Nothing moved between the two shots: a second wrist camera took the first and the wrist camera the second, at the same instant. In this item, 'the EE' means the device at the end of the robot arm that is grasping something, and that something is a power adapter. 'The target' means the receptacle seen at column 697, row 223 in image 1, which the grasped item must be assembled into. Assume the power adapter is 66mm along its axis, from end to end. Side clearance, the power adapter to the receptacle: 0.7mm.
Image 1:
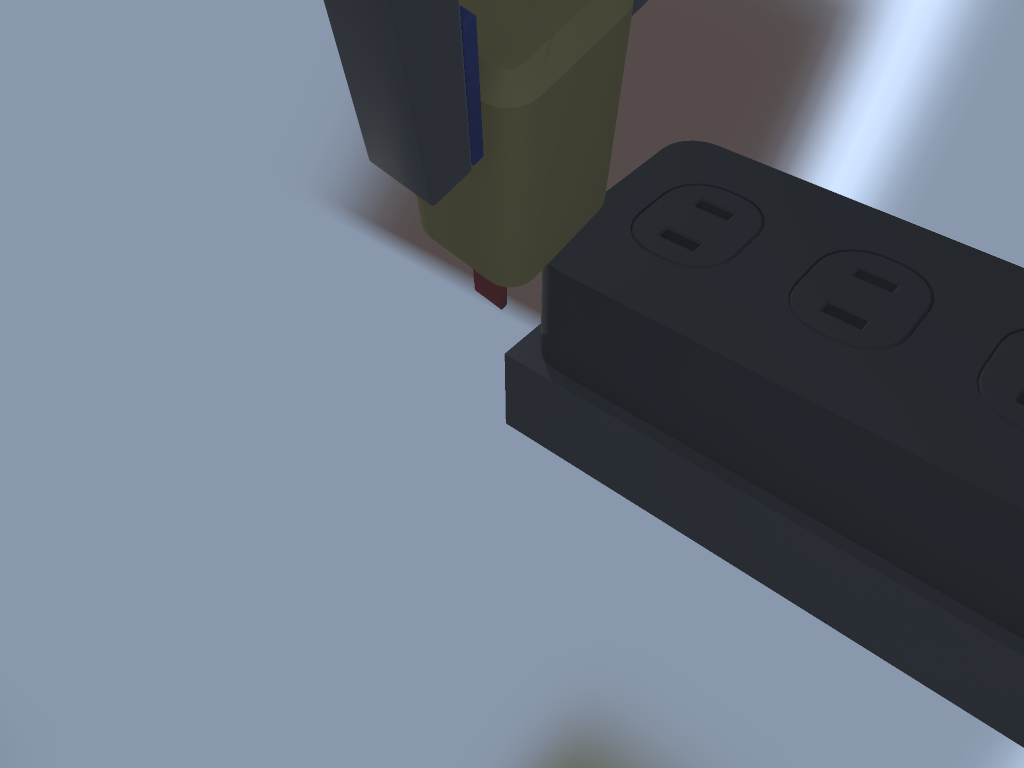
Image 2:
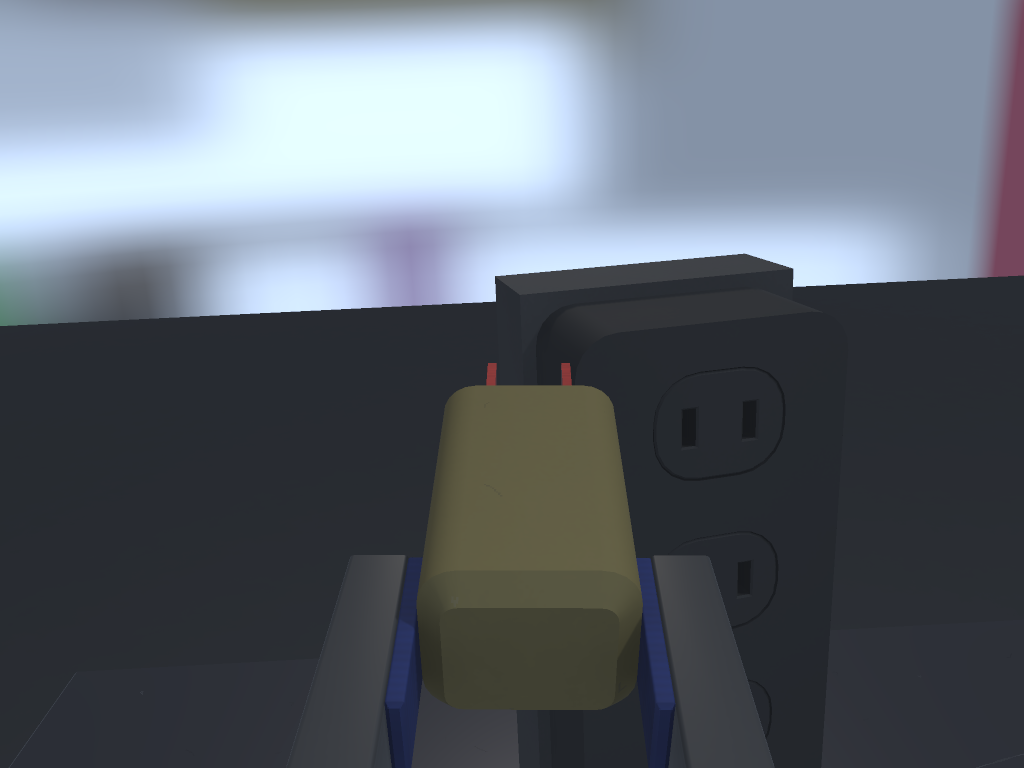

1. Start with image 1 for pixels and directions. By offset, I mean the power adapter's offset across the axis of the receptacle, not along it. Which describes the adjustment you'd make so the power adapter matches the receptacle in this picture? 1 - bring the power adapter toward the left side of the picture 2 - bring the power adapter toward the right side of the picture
2
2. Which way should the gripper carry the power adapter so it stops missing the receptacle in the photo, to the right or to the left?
It should carry it to the right.
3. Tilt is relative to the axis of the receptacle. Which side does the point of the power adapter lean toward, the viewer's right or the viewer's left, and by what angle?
The viewer's left, 3°
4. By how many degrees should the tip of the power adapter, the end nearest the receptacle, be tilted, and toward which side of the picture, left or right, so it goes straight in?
3° to the right
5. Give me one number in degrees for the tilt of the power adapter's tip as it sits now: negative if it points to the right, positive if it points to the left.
+3°
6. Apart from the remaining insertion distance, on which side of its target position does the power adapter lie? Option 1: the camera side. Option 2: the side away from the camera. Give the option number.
1
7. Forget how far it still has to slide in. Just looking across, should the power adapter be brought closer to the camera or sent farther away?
farther away
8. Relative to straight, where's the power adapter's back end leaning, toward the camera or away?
It's leaning toward the camera.
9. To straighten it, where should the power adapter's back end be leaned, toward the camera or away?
It should be leaned away from the camera.
